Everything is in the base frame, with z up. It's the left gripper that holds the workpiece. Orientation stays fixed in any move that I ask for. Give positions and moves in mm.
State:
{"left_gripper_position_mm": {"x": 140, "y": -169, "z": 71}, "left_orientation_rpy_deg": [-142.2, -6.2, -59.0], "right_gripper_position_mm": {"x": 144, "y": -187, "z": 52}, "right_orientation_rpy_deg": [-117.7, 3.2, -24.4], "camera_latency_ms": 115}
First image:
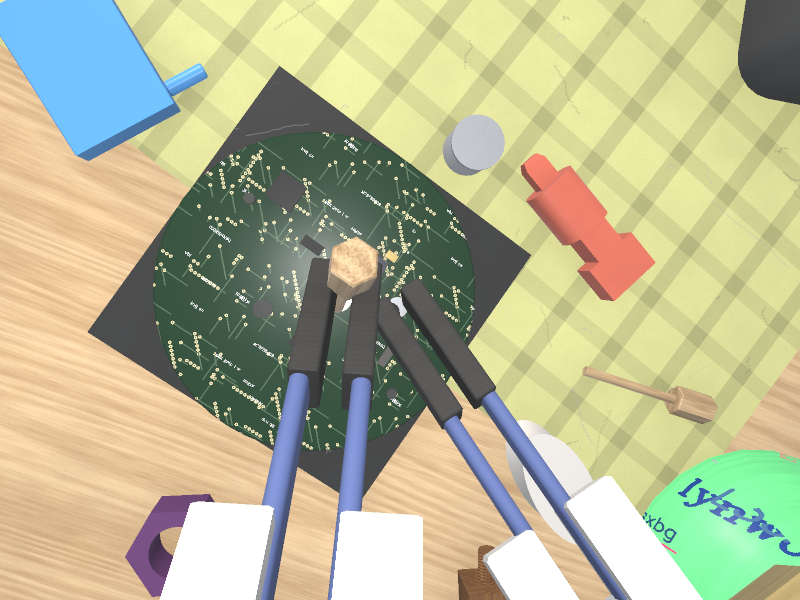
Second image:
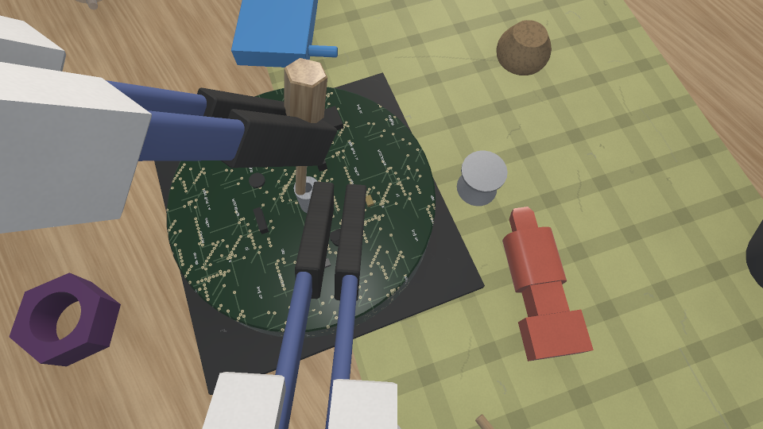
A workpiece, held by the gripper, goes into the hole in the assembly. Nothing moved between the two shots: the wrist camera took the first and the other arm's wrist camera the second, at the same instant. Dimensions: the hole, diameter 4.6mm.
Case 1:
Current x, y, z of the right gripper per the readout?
{"x": 144, "y": -187, "z": 52}
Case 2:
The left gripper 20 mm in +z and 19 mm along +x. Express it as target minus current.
{"x": 19, "y": 0, "z": 20}
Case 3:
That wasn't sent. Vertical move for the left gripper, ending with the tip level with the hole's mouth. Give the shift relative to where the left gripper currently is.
{"x": 0, "y": 0, "z": -2}
